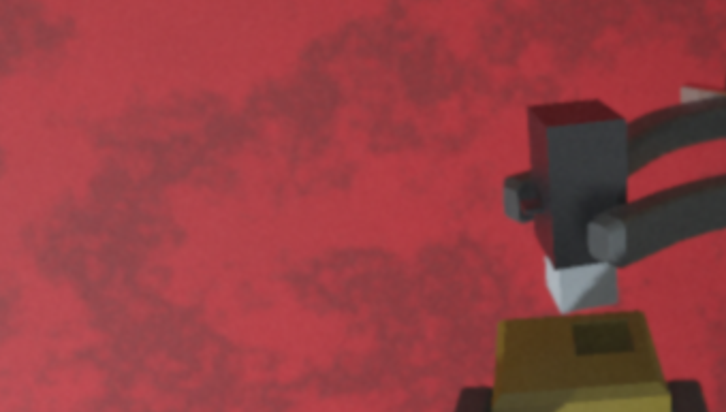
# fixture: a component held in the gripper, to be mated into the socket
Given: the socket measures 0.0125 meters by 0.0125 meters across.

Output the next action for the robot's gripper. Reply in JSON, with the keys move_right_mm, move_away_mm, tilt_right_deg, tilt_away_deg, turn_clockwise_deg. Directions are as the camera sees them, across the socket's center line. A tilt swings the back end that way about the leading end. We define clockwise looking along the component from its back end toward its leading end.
{"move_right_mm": 4.2, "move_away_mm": 0.5, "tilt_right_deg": 0, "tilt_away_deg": 0, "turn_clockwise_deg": 12}
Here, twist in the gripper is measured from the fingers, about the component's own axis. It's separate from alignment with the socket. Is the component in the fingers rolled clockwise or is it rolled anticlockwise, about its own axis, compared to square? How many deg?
26 degrees clockwise
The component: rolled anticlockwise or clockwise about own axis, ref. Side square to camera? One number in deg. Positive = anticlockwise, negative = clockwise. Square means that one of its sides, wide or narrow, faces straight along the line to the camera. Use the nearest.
15
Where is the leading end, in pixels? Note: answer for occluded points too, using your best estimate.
(581, 295)
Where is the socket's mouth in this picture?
(602, 336)
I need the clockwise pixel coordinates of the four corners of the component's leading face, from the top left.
(549, 287), (599, 279), (616, 303), (562, 313)
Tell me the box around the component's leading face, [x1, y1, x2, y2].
[549, 279, 616, 313]
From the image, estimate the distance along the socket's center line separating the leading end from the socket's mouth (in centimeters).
1.0
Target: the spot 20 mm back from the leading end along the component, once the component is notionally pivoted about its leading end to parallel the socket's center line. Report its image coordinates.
(578, 208)
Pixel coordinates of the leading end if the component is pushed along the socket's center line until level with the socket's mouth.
(583, 338)
